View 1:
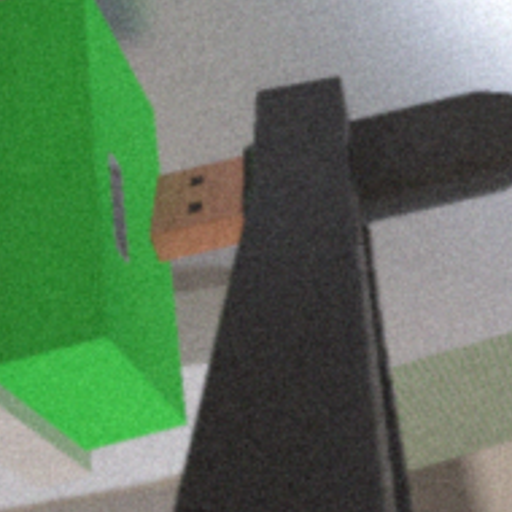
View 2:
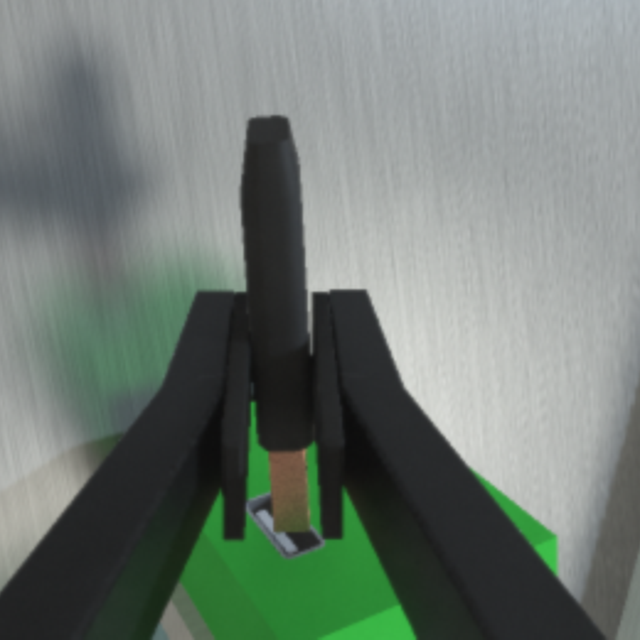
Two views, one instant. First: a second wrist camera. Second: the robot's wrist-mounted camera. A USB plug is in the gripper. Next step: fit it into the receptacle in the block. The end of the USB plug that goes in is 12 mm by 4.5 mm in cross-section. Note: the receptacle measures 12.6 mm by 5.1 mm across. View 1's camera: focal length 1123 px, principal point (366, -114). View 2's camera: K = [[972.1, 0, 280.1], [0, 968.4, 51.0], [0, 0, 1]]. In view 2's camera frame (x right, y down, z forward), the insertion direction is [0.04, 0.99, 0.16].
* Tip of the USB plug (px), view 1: (157, 218)
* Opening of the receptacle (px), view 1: (118, 206)
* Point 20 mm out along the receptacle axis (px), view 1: (269, 168)
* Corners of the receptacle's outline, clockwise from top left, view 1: (109, 154), (120, 170), (127, 260), (116, 245)
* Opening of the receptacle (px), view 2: (282, 523)
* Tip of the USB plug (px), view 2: (291, 501)
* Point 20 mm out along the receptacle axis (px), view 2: (276, 381)
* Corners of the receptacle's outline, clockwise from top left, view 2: (244, 503), (277, 492), (323, 544), (287, 557)
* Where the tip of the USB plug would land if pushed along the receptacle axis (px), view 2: (292, 535)
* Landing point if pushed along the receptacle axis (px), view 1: (120, 227)

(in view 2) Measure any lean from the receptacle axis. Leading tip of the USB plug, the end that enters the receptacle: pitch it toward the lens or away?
Toward the lens

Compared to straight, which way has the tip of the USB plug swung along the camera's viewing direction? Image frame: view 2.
Away from the camera

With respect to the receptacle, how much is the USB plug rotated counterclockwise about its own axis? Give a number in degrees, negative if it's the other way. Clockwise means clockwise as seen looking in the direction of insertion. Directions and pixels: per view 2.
-27.2

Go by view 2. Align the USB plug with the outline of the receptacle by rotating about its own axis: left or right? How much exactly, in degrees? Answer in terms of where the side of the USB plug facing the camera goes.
27.2° right

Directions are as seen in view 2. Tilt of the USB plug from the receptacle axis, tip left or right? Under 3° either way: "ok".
ok

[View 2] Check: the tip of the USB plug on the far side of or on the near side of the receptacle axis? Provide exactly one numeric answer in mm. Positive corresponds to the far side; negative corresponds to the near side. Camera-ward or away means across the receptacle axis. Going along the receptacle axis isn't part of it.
-3

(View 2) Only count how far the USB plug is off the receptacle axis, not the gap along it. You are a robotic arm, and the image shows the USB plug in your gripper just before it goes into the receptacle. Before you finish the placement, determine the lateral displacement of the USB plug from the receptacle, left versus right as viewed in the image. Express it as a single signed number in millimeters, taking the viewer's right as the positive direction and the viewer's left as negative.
+1 mm

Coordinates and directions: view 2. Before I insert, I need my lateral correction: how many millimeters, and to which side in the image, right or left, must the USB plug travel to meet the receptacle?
1 mm, left

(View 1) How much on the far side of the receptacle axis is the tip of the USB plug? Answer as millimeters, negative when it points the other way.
-1
